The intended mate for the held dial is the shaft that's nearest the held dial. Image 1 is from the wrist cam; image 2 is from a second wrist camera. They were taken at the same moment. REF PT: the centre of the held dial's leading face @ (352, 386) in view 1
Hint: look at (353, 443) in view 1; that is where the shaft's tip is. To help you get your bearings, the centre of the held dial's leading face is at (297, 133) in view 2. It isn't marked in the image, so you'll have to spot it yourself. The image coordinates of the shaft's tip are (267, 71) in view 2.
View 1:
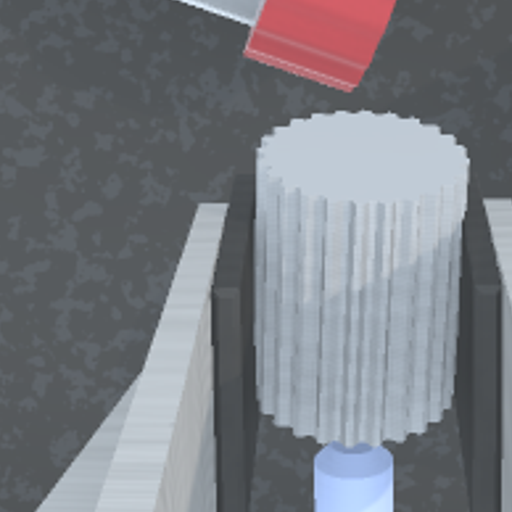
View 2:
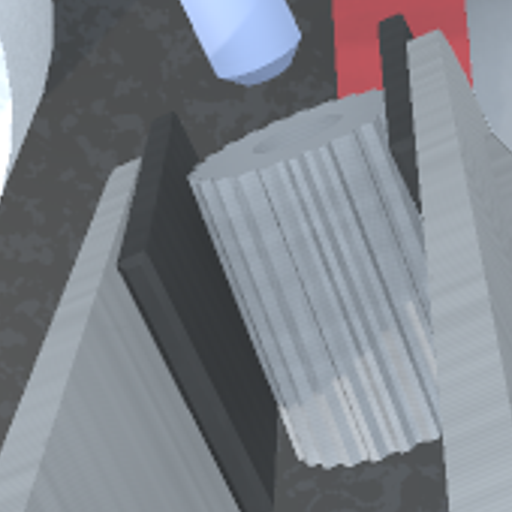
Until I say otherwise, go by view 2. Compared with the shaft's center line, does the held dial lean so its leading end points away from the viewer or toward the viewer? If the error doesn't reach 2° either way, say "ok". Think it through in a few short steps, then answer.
Leading end at (297, 133)
10 mm back along its center line: (355, 284)
If it were straight, that would be at (363, 272)
The difference has a component of 9.2 px toward the viewer
At about 6.39 px/mm, that's 9.2 / 6.39 = 1.4 mm
Its tail end leans asin(1.4 / 10) = 8° that way, so its leading end points away from the viewer
So: away
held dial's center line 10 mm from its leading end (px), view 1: (358, 263)
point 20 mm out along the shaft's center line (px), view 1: (350, 177)
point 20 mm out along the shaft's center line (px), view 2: (399, 348)
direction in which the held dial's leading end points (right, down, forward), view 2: [-0.36, -0.93, -0.04]
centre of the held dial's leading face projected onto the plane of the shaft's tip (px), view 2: (267, 71)
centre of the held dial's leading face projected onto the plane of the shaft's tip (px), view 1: (353, 443)

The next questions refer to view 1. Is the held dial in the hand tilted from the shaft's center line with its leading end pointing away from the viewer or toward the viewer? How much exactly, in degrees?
9° away
